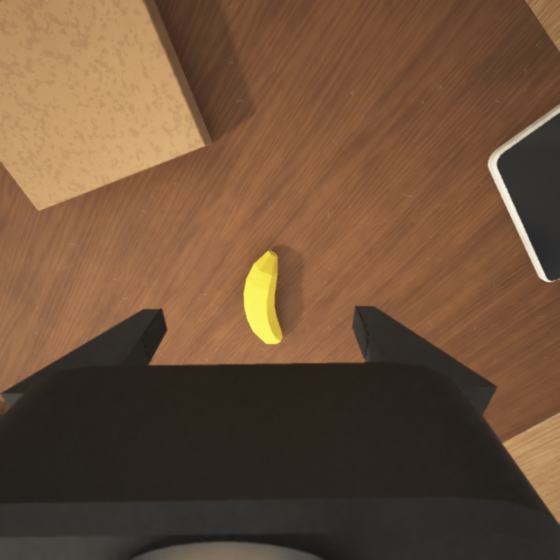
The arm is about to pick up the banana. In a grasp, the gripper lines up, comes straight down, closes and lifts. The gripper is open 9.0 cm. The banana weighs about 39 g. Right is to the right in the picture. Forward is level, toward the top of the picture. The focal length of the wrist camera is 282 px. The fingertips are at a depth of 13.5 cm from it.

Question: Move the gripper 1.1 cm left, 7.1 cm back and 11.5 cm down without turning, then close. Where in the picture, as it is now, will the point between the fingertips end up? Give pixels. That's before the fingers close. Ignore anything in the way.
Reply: [256, 306]

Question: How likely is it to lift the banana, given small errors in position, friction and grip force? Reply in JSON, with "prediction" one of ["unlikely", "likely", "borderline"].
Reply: {"prediction": "borderline"}
